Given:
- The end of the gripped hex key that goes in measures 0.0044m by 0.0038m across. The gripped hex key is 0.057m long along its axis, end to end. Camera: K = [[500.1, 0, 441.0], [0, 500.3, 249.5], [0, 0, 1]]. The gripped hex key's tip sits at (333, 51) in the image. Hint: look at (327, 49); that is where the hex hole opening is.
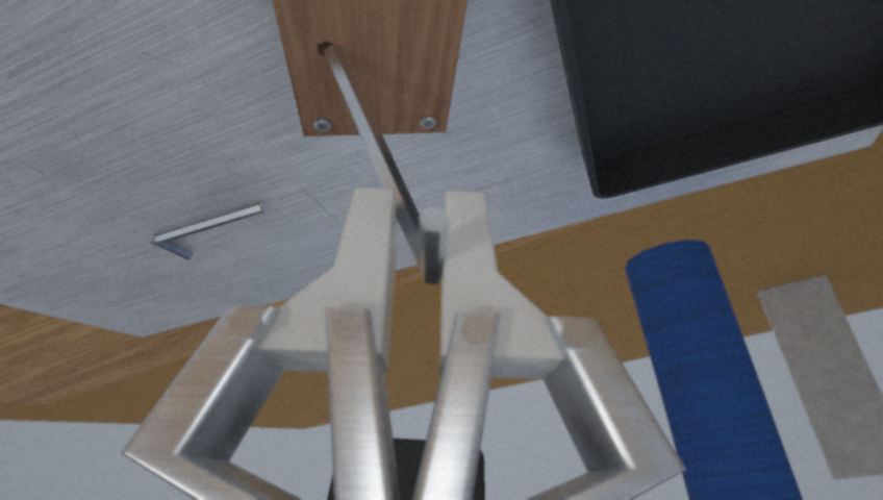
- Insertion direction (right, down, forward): [-0.11, -0.90, 0.42]
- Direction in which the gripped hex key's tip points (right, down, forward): [-0.40, -0.84, 0.36]
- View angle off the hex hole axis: 43°

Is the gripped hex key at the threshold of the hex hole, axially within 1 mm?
Yes
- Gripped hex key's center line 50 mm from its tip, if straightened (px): (339, 261)
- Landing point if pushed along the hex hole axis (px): (332, 49)

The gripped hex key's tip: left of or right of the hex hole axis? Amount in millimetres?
Right, 1.2 mm

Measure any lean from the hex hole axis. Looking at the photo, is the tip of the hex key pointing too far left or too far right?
It's pointing too far left.

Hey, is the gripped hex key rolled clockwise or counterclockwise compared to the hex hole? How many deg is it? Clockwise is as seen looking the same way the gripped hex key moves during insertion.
Counterclockwise, 4°
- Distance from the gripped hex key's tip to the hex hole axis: 1.2 mm
